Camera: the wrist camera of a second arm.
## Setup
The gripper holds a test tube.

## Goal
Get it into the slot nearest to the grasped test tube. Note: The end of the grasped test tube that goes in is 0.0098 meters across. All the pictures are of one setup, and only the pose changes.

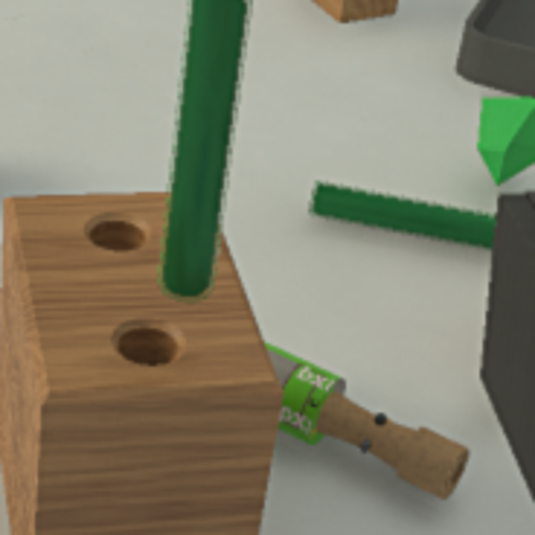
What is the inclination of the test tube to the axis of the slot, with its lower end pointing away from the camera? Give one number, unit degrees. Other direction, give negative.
1
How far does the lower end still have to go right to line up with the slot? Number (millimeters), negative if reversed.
-5.3
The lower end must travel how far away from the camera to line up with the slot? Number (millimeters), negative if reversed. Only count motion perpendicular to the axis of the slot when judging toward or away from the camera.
-2.3
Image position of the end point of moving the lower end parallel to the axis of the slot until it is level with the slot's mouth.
(179, 336)

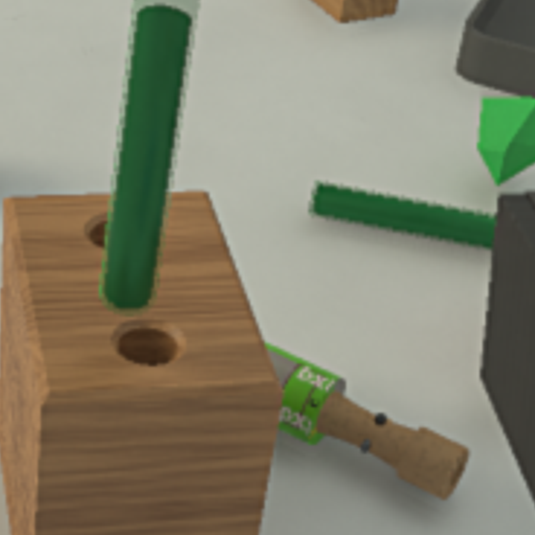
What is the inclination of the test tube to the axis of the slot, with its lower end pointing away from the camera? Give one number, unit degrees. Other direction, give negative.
2
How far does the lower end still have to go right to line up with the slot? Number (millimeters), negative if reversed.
4.5
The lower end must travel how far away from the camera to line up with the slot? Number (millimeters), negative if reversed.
1.1
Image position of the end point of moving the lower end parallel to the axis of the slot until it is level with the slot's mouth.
(122, 342)

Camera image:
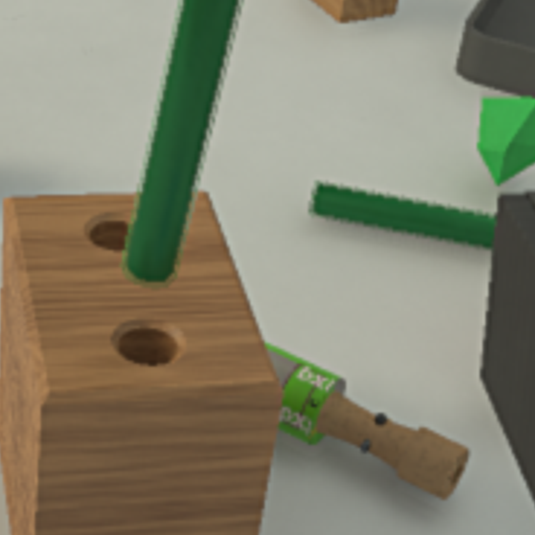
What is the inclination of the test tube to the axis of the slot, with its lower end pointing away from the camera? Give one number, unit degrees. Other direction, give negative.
-4
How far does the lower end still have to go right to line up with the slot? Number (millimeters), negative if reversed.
1.3
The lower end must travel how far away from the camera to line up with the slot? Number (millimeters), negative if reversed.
-3.4
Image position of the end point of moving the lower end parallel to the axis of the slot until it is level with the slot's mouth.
(142, 328)

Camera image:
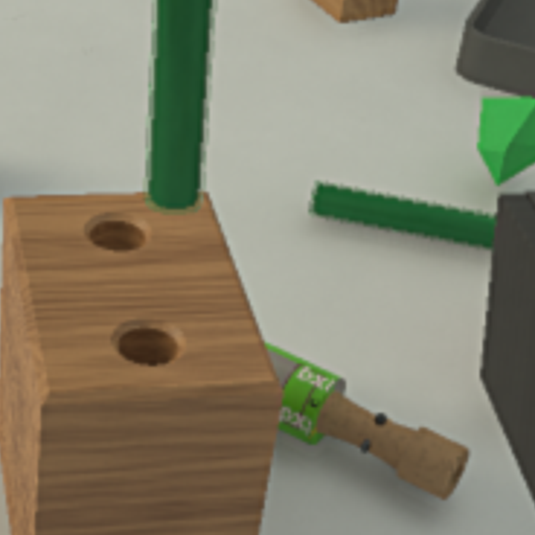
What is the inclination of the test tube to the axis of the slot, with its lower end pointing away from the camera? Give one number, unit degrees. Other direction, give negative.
-8
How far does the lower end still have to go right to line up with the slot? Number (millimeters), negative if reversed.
-1.7
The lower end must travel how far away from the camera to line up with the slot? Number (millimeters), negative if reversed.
-0.7
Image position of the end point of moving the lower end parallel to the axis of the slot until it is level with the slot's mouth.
(158, 339)
